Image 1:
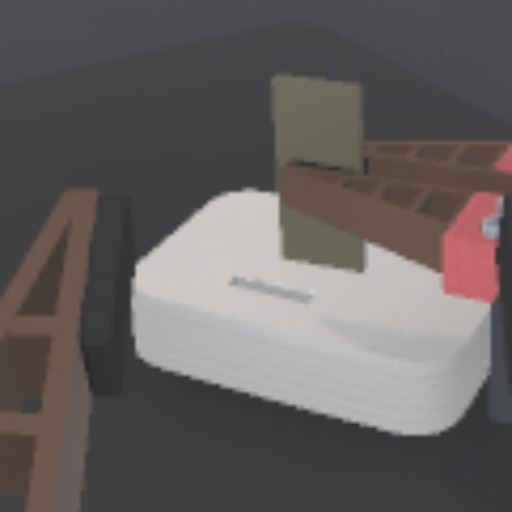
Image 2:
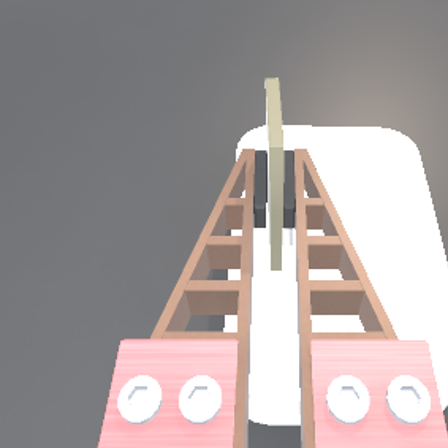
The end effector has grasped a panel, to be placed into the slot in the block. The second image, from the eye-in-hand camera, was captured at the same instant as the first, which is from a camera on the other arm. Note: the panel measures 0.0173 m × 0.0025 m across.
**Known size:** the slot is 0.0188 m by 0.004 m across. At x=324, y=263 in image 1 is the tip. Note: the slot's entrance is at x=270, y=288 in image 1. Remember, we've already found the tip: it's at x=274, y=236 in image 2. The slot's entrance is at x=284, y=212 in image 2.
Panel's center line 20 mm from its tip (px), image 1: x=320, y=173
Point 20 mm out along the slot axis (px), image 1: x=268, y=203
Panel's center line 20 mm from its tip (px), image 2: x=274, y=180
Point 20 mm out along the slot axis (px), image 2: x=288, y=163
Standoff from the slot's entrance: 10.9 mm
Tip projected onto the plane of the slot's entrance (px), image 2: x=273, y=260
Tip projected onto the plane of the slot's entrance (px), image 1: x=324, y=310
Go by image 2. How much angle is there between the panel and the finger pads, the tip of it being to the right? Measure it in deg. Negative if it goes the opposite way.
0
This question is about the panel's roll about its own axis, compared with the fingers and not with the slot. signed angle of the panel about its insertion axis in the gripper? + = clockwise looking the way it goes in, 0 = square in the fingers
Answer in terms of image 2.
-3°
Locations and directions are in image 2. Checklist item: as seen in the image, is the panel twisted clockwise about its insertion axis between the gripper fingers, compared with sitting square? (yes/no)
No
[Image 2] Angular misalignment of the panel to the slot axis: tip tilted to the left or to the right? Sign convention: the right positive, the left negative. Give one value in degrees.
2
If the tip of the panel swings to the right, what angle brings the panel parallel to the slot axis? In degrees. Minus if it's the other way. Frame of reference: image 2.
-2
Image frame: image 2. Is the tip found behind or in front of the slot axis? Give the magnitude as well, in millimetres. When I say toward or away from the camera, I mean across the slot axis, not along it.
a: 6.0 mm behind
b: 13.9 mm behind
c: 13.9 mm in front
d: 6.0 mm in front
c
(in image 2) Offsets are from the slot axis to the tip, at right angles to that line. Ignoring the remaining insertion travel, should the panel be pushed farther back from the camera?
Yes.
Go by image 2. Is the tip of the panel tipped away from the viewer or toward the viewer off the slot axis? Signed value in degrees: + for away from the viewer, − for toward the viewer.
-1
